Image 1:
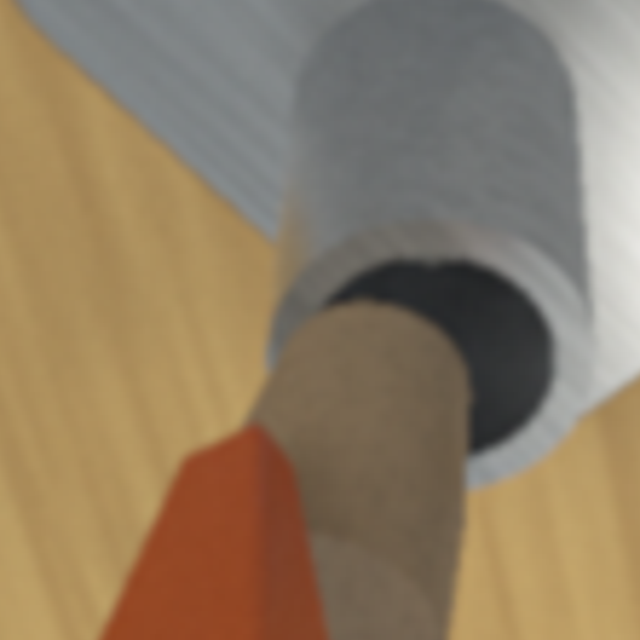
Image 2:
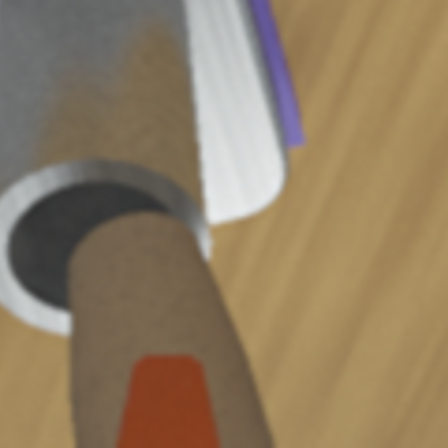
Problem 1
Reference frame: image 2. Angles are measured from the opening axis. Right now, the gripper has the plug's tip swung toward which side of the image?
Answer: Left
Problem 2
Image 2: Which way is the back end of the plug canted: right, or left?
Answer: It's canted right.
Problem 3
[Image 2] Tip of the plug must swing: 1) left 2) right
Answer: 2
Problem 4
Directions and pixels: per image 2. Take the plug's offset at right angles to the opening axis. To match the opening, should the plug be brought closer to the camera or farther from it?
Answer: Closer
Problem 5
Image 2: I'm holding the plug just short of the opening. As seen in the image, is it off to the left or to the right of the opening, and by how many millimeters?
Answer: To the right, 3.6 mm
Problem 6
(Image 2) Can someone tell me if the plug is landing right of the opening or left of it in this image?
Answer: It's landing right of it.
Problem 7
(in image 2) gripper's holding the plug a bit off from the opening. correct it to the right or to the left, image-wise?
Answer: to the left
